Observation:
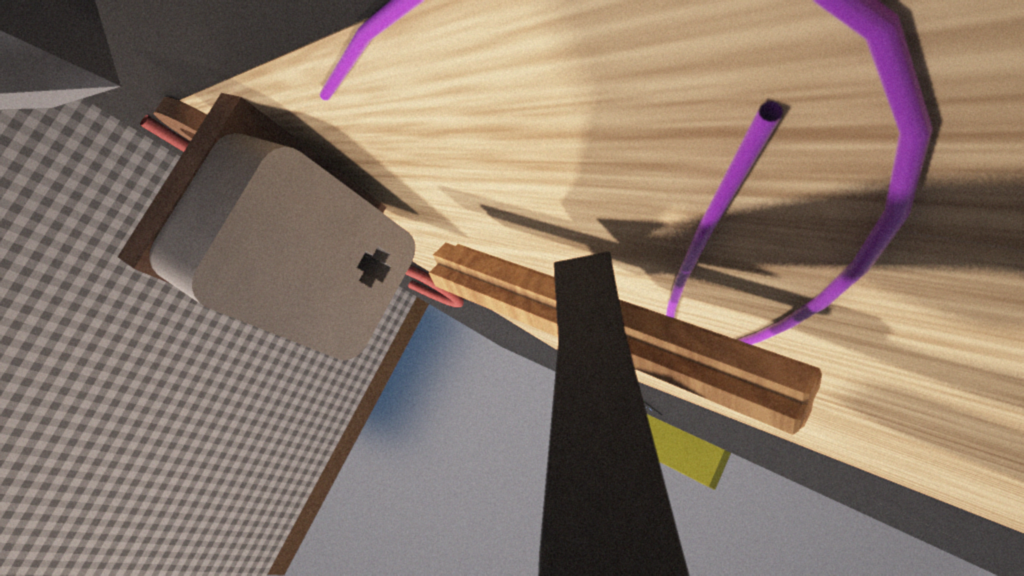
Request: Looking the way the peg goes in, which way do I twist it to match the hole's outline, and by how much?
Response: Counterclockwise, 23°
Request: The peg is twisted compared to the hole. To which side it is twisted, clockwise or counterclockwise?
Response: Clockwise
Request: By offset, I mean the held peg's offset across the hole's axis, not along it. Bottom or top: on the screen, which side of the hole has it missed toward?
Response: top
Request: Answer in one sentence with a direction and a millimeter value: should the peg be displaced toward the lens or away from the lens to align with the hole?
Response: It should be displaced 12.6 mm away from the lens.
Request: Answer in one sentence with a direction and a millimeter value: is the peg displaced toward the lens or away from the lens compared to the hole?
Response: It is displaced 12.6 mm toward the lens.
